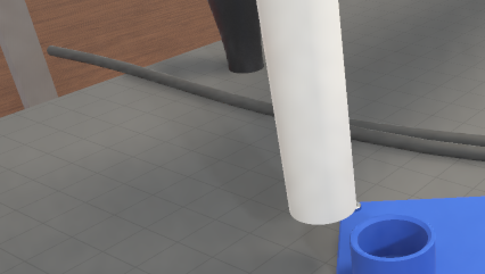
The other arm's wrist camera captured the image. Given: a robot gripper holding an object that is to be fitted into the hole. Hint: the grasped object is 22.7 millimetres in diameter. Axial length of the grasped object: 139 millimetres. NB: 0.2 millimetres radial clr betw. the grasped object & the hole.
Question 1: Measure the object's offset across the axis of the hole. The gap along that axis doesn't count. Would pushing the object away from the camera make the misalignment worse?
Yes
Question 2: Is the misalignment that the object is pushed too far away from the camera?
Yes
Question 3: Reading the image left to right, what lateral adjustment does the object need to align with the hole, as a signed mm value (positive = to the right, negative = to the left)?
+22 mm
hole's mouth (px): (392, 235)
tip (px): (323, 206)
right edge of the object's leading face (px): (356, 204)
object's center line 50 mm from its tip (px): (305, 63)
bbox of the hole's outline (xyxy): [357, 216, 427, 255]
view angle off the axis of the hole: 57 deg
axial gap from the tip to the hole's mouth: 2 mm
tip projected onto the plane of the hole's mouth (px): (323, 211)
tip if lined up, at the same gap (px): (392, 229)
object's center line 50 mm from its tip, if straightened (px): (305, 62)
